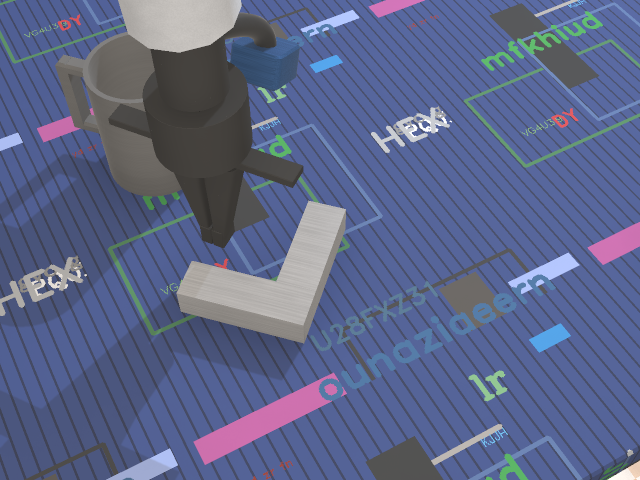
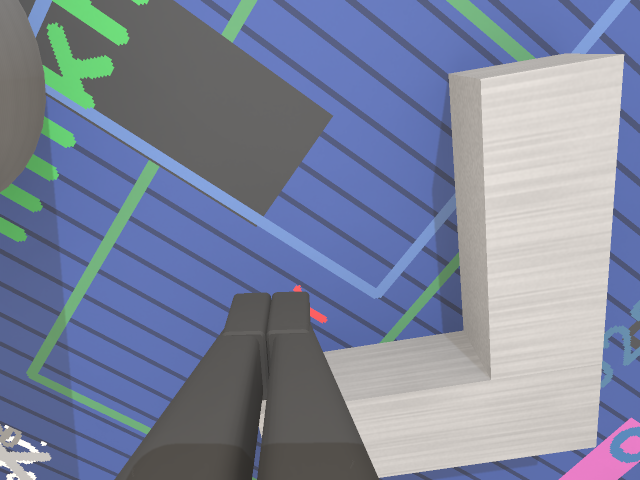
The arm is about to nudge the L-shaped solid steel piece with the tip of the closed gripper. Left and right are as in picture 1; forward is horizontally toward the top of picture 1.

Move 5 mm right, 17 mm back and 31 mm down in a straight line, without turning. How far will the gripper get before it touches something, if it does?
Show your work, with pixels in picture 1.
Path of the gripper's tip: (218, 235) to (227, 280)
Height above the table: 22 mm to -9 mm
After 26 mm, a finger hits the table at (240, 265).
Answer: About 26 mm
